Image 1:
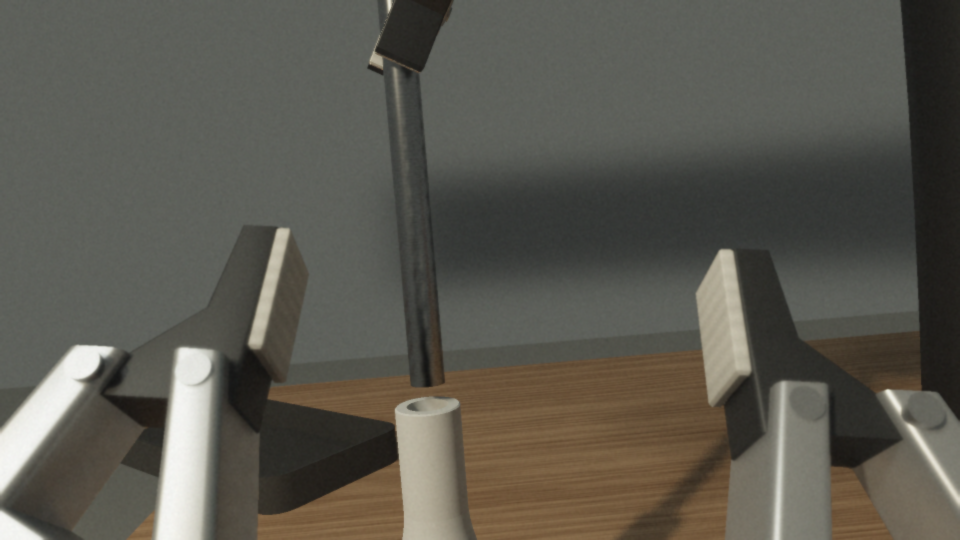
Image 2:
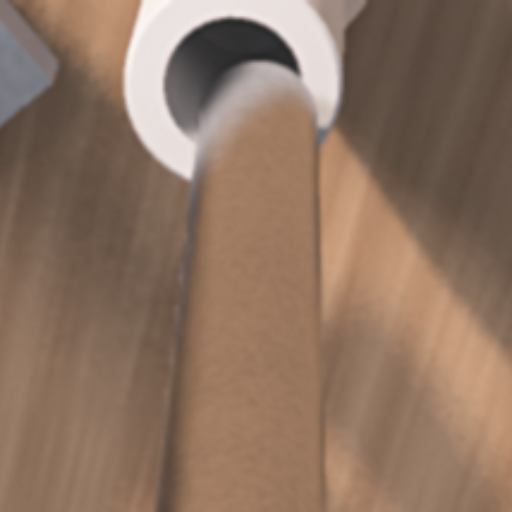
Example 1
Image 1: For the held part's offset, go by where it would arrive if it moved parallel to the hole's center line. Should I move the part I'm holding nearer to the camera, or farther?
I should move it nearer.
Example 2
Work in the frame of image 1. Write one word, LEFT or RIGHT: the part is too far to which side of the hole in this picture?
RIGHT
